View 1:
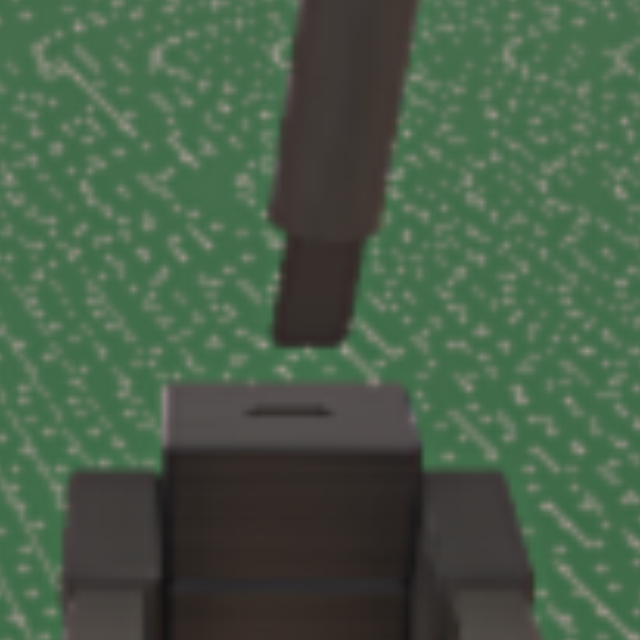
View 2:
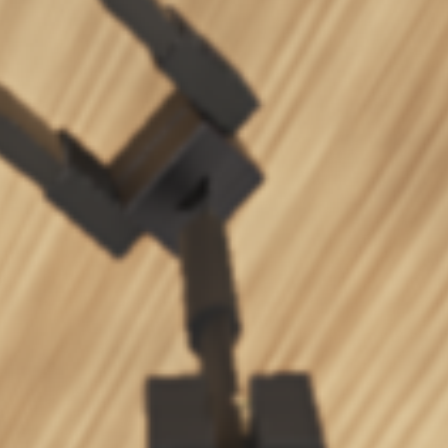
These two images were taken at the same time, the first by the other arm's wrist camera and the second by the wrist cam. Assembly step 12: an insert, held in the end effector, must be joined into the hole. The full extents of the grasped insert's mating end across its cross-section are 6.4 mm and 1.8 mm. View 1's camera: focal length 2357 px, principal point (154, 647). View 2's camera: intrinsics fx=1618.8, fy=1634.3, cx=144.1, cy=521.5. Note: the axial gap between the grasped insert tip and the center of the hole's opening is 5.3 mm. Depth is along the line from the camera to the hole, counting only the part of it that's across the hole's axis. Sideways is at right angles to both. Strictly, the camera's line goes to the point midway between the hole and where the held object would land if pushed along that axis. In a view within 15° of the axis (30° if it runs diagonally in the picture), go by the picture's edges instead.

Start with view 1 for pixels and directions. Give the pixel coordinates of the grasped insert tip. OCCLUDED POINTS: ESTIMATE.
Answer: (304, 343)

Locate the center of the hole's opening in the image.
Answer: (288, 411)

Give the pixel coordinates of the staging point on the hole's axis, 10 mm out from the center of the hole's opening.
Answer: (291, 286)

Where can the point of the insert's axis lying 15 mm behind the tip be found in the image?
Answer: (334, 155)

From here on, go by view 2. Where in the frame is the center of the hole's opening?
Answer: (196, 196)

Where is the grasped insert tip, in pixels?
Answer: (200, 216)

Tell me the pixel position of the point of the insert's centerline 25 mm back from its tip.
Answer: (208, 281)

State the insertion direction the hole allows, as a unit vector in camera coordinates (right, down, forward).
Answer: [-0.16, -0.50, 0.85]

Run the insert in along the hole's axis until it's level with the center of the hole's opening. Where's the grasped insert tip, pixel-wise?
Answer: (194, 204)

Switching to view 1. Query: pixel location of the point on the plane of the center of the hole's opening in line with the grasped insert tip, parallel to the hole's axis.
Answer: (302, 408)

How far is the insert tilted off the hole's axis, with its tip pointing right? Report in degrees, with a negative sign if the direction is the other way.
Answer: -6.8

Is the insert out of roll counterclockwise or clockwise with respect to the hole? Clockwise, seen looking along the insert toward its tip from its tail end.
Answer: counterclockwise

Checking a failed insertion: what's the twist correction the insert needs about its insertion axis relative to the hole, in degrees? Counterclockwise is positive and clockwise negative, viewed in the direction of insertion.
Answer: -15.2°

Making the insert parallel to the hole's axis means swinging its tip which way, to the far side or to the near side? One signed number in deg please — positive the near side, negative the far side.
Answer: 4.9

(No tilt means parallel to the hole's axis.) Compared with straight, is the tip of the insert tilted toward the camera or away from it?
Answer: The tip is tilted 4.9° away from the camera.

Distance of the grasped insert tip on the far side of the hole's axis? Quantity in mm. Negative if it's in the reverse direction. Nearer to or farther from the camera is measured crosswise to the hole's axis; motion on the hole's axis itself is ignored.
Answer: 1
